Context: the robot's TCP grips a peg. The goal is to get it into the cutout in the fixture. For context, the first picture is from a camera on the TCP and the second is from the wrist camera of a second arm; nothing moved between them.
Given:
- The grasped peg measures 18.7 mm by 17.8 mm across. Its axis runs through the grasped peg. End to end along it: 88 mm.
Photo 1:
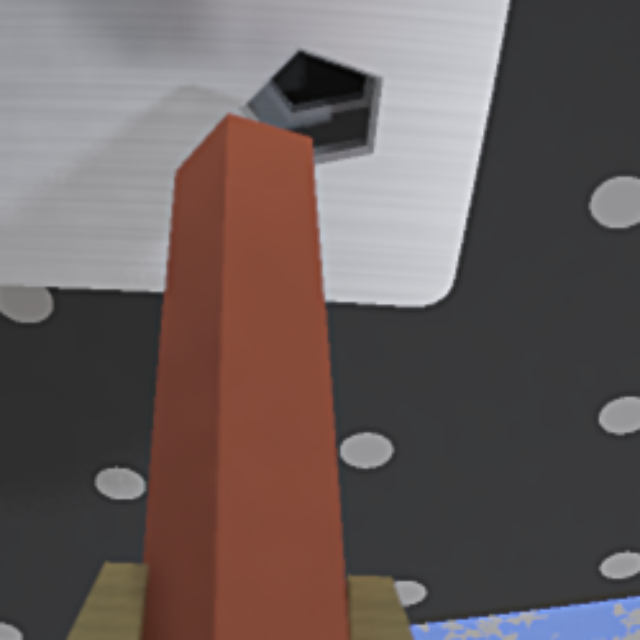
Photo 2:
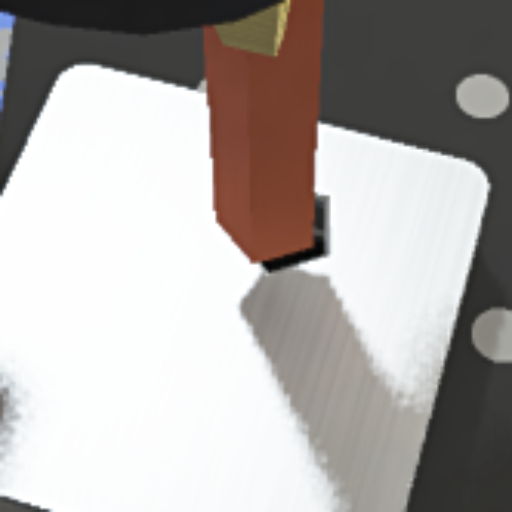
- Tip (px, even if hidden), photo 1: (249, 167)
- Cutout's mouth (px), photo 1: (315, 111)
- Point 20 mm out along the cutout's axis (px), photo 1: (315, 190)
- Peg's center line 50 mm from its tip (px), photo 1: (249, 449)
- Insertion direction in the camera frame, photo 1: [0.03, -0.76, 0.65]
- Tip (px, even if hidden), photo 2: (268, 223)
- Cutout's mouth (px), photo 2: (283, 226)
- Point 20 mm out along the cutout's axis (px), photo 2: (283, 172)
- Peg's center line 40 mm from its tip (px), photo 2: (267, 89)
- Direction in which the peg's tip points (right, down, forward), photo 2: [-0.01, 0.58, 0.81]
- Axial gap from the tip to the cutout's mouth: 16.0 mm
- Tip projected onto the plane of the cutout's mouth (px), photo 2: (269, 264)
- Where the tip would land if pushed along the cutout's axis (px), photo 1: (254, 106)

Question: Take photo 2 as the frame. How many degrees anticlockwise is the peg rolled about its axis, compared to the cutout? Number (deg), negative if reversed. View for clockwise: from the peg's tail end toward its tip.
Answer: 0

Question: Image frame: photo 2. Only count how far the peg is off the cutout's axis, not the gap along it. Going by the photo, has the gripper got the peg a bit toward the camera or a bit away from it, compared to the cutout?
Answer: A bit toward the camera, 8.4 mm.

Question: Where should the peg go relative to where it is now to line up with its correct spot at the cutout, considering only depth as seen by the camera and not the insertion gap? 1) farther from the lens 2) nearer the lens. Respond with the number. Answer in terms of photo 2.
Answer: 1

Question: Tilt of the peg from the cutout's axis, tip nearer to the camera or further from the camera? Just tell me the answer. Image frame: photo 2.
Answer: Nearer

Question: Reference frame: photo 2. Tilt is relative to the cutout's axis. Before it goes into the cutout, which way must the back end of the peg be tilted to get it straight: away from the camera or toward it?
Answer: The back end must be tilted 2° toward the camera.
